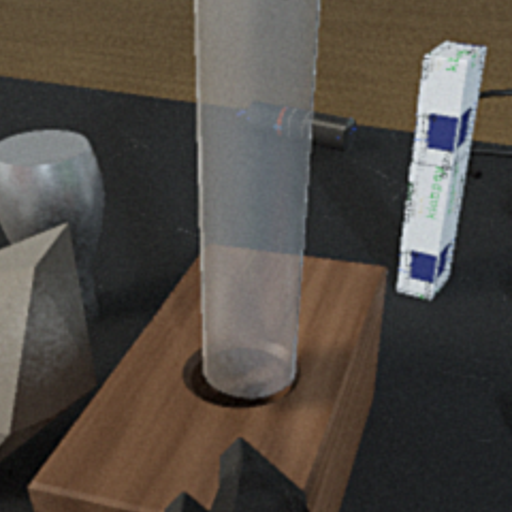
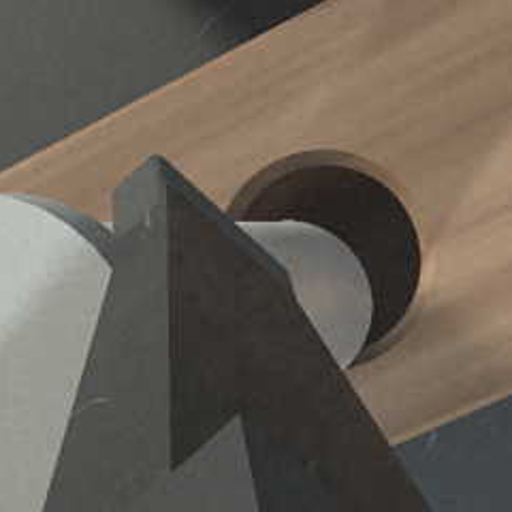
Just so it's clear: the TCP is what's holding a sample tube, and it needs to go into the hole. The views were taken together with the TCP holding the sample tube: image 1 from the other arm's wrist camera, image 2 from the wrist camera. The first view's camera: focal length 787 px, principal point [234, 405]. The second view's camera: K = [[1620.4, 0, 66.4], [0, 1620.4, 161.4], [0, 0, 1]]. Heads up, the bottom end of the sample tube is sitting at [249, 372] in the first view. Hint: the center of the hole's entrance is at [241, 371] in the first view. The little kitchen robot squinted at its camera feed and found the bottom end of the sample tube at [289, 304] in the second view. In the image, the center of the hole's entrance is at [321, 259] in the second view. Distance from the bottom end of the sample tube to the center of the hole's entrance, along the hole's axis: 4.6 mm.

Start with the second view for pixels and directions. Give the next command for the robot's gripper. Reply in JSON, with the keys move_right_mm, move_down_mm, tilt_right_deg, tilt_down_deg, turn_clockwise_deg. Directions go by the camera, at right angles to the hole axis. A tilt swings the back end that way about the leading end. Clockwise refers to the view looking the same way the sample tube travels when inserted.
{"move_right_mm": 3.5, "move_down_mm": -6.0, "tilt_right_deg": -1, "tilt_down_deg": -1, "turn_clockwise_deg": 0}
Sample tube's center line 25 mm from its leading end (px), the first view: [251, 283]
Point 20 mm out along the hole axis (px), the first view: [239, 304]
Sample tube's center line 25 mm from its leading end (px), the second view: [248, 314]
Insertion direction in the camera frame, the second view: [0.35, 0.06, 0.94]
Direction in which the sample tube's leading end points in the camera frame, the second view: [0.33, 0.03, 0.94]
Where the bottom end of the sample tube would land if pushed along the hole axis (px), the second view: [296, 303]
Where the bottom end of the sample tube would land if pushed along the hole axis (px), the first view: [249, 386]

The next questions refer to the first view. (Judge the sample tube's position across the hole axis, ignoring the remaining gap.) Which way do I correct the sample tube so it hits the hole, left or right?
left

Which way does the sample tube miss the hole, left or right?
right
